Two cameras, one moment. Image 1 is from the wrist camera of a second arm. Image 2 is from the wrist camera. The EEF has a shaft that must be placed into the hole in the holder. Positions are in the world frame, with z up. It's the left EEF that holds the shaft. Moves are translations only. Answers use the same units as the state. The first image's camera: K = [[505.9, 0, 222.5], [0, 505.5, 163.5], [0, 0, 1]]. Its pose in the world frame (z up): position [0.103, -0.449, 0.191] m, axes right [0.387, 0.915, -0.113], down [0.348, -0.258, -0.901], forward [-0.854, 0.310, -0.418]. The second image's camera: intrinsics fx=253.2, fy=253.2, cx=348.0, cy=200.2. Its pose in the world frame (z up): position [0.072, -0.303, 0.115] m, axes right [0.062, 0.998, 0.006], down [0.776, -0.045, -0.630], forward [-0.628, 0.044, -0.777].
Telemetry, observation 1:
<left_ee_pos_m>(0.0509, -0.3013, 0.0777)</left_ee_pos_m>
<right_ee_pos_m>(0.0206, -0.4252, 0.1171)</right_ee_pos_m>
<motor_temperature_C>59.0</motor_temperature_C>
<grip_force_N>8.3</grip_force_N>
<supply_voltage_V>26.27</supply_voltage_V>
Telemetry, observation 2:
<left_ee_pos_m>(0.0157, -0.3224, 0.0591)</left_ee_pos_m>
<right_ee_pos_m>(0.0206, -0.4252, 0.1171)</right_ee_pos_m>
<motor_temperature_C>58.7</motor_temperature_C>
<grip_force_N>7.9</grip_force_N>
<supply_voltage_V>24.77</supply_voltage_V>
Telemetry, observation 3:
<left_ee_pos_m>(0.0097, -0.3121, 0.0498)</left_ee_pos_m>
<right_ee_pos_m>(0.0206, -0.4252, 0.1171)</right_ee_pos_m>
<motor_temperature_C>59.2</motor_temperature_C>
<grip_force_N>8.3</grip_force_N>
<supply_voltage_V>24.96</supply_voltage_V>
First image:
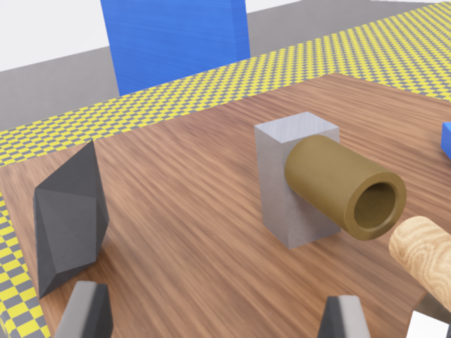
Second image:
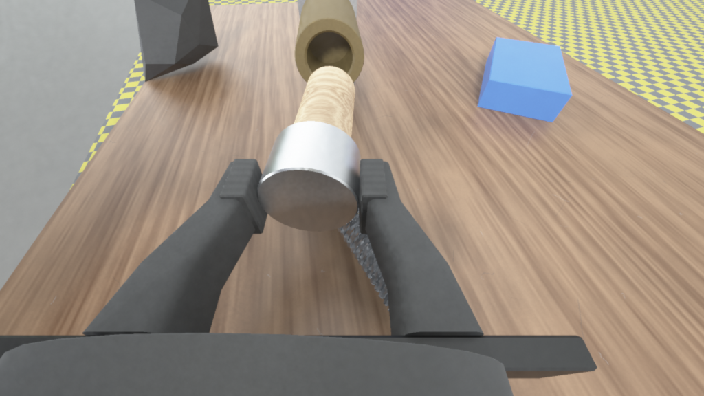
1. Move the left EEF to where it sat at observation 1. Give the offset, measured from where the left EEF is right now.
(0.0412, 0.0108, 0.0279)
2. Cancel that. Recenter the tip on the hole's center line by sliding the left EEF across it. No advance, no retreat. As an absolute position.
(0.0097, -0.3123, 0.0548)
